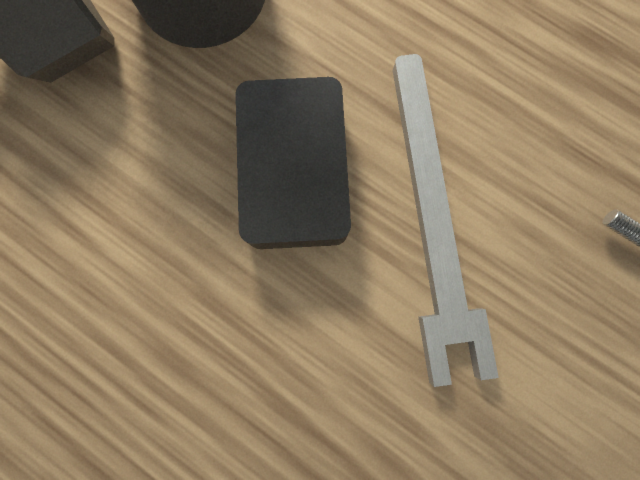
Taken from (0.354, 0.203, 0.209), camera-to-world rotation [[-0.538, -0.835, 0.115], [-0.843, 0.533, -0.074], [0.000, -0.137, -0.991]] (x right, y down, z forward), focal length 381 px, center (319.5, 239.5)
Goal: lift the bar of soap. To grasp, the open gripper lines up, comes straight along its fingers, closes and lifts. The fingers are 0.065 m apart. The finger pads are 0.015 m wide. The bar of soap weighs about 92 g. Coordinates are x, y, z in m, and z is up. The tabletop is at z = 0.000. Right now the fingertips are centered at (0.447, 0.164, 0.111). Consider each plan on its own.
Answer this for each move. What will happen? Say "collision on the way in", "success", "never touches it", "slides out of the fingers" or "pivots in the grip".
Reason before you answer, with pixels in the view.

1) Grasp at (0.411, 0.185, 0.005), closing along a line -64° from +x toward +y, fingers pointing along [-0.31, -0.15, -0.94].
Open fingertips: (261, 236) and (322, 138)
Their height above the table: 0.005 m
Way in: a finger hits the bar of soap at (298, 107).
Answer: collision on the way in

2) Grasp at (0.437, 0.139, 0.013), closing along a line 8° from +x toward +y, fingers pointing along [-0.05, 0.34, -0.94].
Open fingertips: (299, 57) and (376, 143)
Their height above the table: 0.013 m
Way in: clear.
The fingers overlap it by 0.012 m from their tips.
They meet a corner or a slope.
That's too steep for friction to hold.
Answer: slides out of the fingers

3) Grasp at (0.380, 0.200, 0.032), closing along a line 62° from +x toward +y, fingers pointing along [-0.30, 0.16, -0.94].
Open fingertips: (225, 248) and (365, 237)
Their height above the table: 0.032 m
Way in: clear.
Between the pads: nothing. They close 0.005 m short of it.
Answer: never touches it

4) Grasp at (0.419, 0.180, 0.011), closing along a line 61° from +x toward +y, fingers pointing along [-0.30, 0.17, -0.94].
Open fingertips: (231, 170) and (352, 163)
Their height above the table: 0.011 m
Way in: clear.
The fingers overlap it by 0.018 m from their tips.
Width at the pads: 0.054 m
Once gripped, the pads press on it head-on.
Weight: about 92 g
Center of mass: (293, 165)
The pads can hold that.
Answer: success

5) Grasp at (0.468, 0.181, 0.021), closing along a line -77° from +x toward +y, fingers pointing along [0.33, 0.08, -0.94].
Open fingertips: (193, 129) and (282, 46)
Their height above the table: 0.021 m
Way in: clear.
The fingers overlap it by 0.007 m from their tips.
They meet a corner or a slope.
That's too steep for friction to hold.
Answer: slides out of the fingers

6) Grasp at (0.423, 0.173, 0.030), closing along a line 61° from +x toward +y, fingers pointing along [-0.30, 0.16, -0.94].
Open fingertips: (230, 144) and (362, 135)
Their height above the table: 0.030 m
Way in: clear.
Between the pads: nothing. They close 0.003 m short of it.
Answer: never touches it
